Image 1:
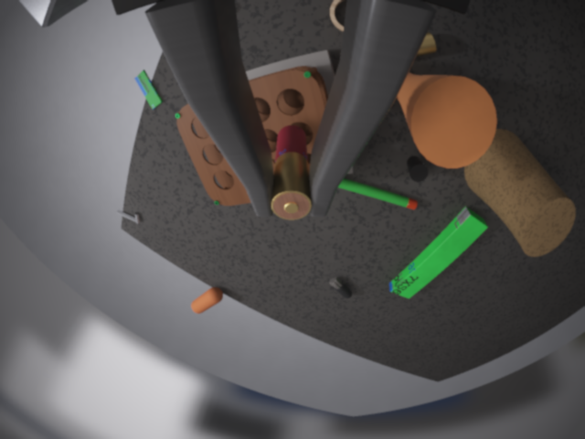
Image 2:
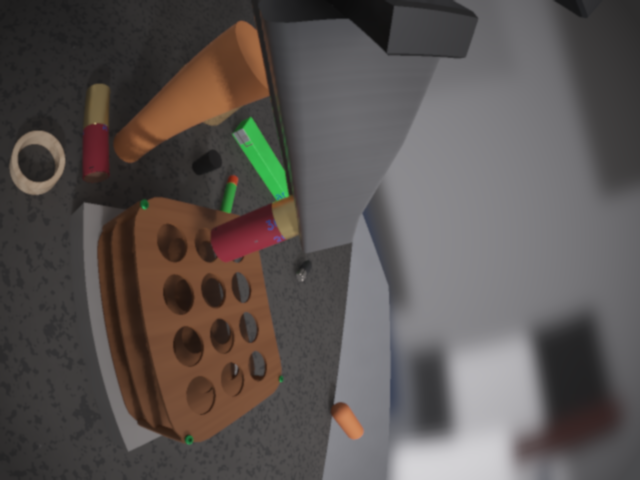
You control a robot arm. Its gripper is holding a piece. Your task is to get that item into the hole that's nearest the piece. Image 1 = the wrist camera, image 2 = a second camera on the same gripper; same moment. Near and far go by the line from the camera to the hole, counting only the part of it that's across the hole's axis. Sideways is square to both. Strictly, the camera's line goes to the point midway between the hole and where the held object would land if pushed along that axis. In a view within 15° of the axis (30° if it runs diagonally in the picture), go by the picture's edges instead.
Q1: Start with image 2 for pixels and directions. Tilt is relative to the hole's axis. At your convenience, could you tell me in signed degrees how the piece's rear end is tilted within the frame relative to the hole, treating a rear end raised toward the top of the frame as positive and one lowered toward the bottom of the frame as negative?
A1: +5°
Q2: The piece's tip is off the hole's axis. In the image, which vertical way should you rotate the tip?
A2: Up
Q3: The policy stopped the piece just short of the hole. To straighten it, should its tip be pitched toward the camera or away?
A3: Its tip should be pitched away from the camera.
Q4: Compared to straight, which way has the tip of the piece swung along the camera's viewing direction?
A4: Toward the camera
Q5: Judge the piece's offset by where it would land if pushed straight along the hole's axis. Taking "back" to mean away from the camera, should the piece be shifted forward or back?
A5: back
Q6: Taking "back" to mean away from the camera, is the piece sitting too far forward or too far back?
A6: too far forward
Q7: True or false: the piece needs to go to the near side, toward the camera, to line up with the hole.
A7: False
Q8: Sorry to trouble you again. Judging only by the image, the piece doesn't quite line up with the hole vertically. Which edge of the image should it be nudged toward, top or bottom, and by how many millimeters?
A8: Top, 1.9 mm
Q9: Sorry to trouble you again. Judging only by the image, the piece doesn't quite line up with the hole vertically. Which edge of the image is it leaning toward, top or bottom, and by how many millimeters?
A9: Bottom, 1.9 mm
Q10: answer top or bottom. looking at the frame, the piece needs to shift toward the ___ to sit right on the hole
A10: top
